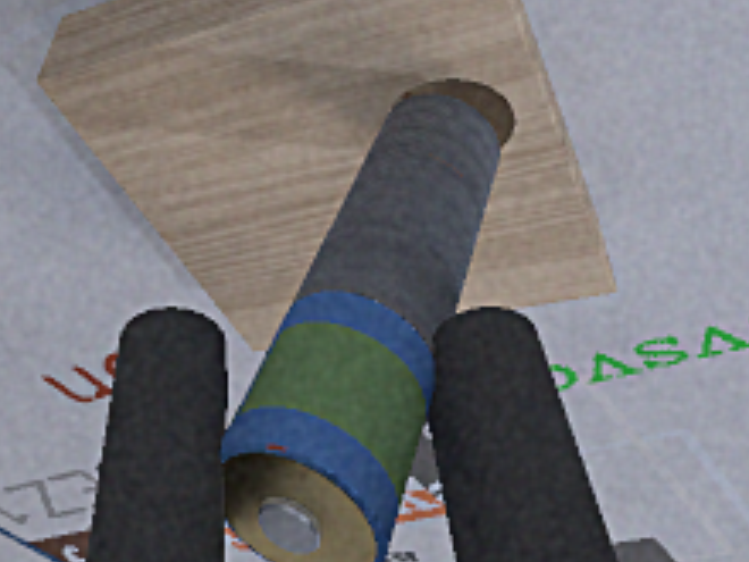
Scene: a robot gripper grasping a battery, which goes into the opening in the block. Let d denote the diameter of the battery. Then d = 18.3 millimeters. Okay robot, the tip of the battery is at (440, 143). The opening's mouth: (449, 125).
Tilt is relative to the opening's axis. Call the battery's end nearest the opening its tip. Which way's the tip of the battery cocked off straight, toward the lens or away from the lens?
Away
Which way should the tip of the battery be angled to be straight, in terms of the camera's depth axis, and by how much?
Toward the camera, 15°
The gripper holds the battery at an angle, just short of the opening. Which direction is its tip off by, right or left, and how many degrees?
Right, 15 degrees
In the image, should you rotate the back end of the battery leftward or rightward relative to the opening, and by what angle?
Rightward, 15°
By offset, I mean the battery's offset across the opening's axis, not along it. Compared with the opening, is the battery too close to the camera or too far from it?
Too close
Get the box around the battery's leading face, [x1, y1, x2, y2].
[383, 92, 499, 192]
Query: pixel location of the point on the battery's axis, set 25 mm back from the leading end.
(399, 247)
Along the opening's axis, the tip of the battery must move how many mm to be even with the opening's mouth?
6 mm
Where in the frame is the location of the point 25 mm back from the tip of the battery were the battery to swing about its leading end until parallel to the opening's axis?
(455, 284)
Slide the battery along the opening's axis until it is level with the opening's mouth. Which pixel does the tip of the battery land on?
(436, 113)
